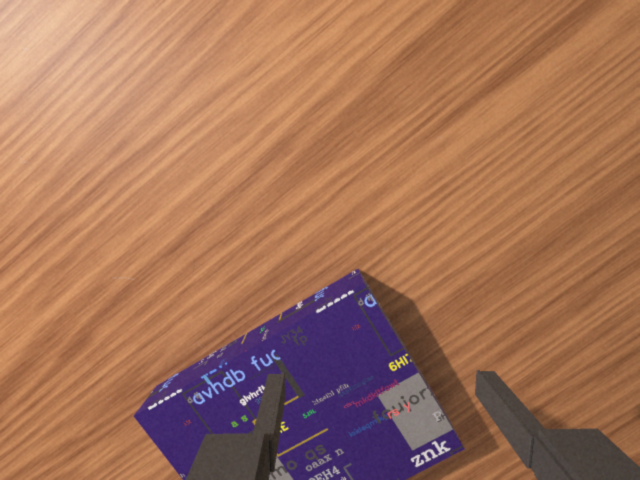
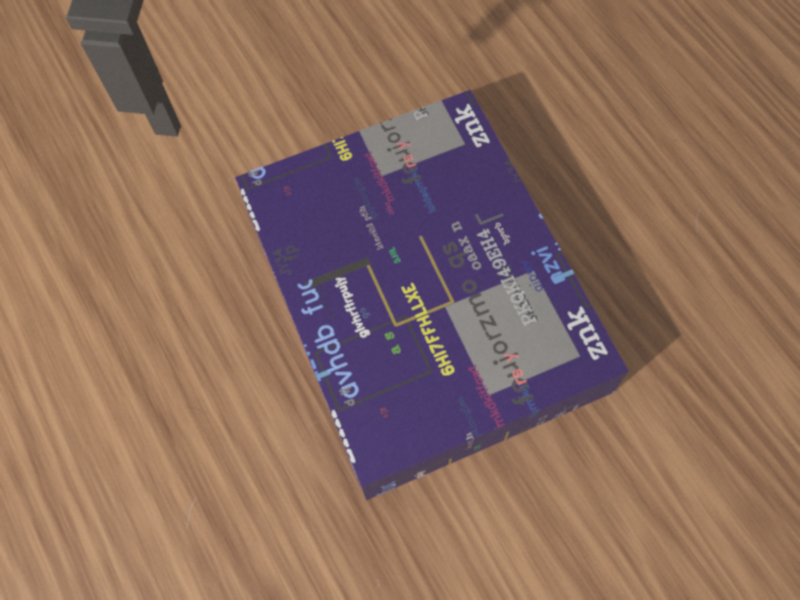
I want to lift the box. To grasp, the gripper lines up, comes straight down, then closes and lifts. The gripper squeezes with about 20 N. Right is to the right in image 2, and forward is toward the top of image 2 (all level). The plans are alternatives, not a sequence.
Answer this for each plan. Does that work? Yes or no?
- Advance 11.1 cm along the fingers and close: No
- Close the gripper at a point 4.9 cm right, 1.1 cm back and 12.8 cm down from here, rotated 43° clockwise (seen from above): No
